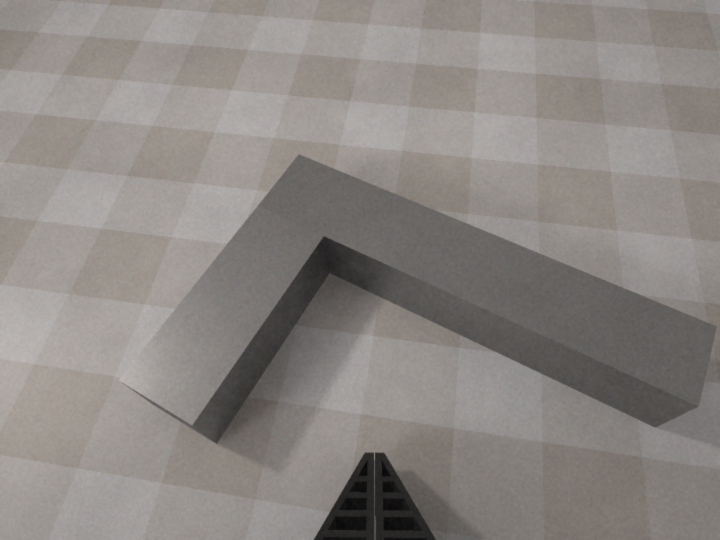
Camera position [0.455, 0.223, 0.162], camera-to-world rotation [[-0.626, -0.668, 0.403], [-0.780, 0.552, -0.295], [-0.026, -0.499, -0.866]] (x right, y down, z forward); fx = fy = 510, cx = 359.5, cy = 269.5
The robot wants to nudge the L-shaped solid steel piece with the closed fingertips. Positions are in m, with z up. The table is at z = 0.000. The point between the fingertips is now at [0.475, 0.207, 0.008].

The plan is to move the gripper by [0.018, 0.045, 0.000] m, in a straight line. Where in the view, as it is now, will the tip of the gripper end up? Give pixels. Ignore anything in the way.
[206, 514]

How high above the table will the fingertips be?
0.008 m

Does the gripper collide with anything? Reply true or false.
false

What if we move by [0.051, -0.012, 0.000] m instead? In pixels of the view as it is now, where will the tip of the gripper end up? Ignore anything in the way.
[304, 311]
